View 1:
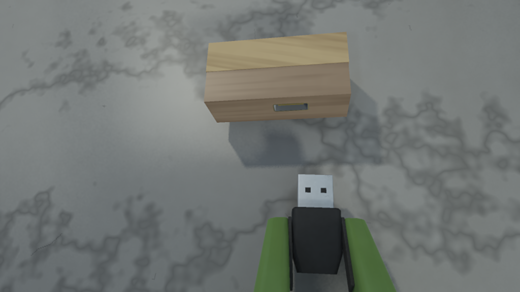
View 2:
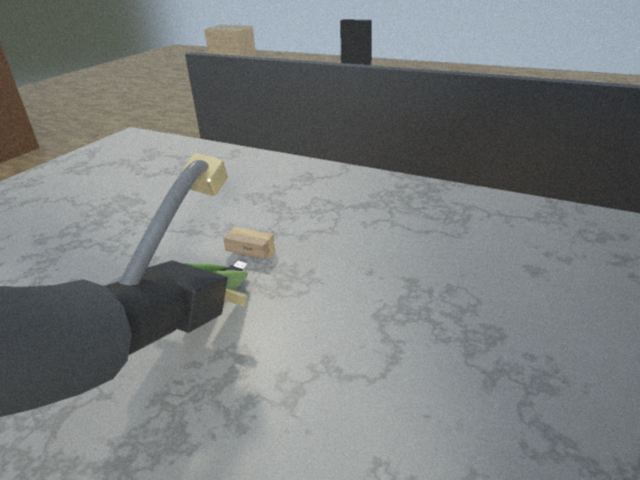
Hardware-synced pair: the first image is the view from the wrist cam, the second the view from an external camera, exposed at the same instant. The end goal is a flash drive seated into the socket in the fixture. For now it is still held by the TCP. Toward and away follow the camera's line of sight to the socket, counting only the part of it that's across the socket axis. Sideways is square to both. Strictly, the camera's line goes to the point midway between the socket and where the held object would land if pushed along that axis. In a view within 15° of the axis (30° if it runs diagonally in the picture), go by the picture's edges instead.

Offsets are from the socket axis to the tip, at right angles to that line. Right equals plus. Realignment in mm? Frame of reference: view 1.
-8.0 mm
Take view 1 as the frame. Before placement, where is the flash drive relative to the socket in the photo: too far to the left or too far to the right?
It's too far to the right.
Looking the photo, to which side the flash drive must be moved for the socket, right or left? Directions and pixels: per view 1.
Left
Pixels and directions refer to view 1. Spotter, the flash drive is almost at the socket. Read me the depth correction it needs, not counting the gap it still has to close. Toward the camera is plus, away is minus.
+3.0 mm
